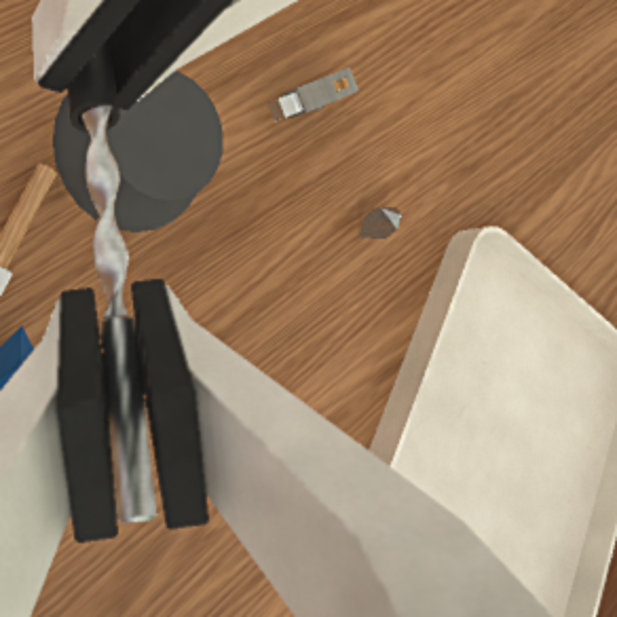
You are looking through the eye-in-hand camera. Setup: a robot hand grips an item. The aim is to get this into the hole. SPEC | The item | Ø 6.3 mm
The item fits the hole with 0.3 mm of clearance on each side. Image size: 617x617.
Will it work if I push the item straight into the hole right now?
No. Swing the item's tail end 11° toward the viewer, pivoting on its leading end. Shift the item 8.9 mm away from the viewer. Then guide it straight in.

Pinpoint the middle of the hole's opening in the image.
(95, 117)

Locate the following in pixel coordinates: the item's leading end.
(96, 111)

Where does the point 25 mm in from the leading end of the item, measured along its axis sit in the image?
(108, 234)

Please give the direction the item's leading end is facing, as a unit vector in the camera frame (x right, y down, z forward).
[-0.11, -0.92, 0.38]

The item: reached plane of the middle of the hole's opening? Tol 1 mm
no

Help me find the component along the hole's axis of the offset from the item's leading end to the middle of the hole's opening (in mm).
5.4

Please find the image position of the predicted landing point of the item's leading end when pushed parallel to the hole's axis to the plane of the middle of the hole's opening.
(93, 89)
